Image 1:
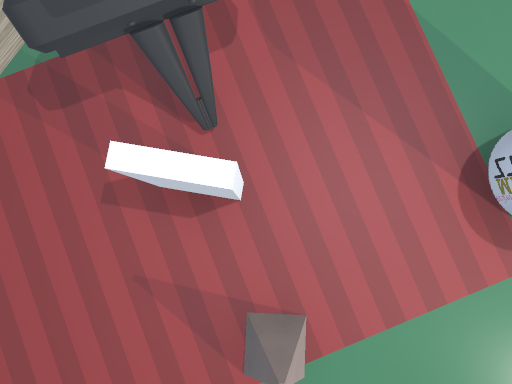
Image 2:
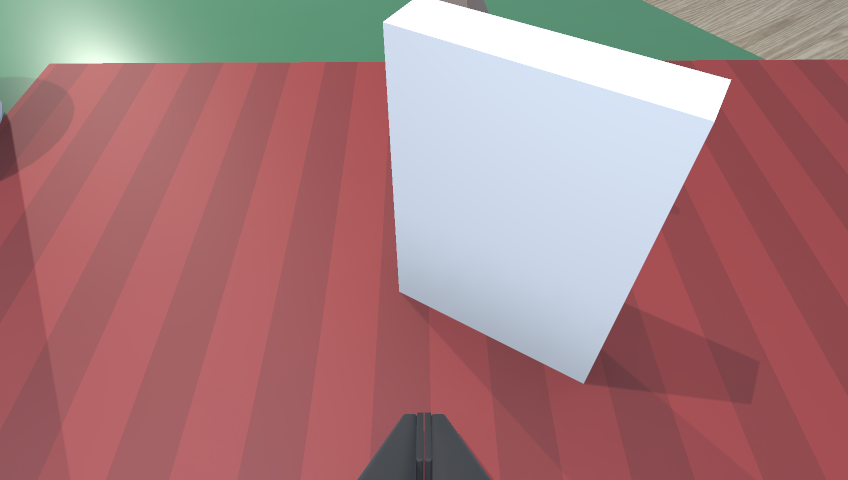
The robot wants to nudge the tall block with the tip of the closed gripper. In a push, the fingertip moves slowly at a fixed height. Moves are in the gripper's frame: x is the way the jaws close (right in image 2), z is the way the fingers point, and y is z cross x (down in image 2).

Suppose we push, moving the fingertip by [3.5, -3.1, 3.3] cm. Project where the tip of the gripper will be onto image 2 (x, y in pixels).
[540, 274]

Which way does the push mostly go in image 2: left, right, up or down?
up

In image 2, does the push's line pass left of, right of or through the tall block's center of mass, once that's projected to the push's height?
Right of it

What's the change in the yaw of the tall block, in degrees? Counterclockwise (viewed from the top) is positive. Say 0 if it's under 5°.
43

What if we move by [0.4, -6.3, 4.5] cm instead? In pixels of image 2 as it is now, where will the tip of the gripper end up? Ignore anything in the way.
[436, 168]

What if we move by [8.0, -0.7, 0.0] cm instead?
[750, 393]

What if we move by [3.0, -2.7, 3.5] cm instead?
[523, 285]

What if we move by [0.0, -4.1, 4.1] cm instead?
[423, 239]
